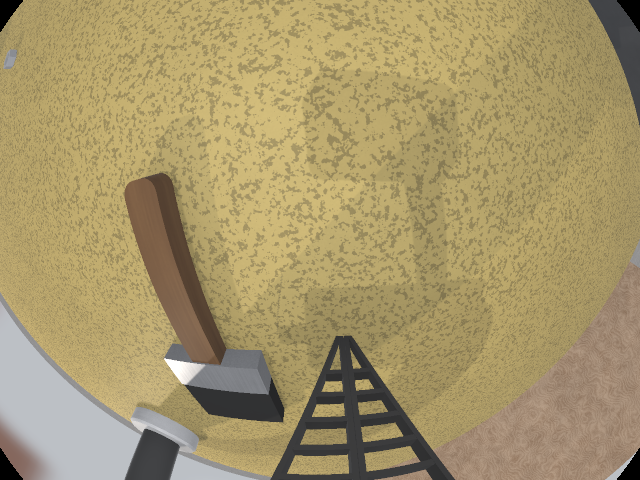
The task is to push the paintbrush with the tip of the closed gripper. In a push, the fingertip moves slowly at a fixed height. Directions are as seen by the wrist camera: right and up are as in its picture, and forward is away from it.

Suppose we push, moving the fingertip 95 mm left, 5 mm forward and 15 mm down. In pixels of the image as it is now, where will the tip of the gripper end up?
(171, 346)

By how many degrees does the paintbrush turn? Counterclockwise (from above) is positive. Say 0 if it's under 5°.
28

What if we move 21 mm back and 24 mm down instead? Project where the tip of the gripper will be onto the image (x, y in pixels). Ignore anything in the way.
(345, 408)

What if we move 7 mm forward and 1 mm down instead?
(341, 335)
